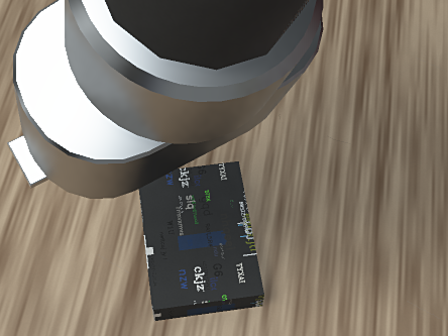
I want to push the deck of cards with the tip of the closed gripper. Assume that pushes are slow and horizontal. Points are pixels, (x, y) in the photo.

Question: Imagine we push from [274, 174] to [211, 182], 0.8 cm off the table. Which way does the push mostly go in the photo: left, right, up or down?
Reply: left

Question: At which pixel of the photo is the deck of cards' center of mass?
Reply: [198, 238]

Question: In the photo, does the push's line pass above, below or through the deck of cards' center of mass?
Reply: Above it

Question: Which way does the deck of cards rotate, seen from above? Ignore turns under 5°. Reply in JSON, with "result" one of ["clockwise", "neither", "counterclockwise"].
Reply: {"result": "counterclockwise"}
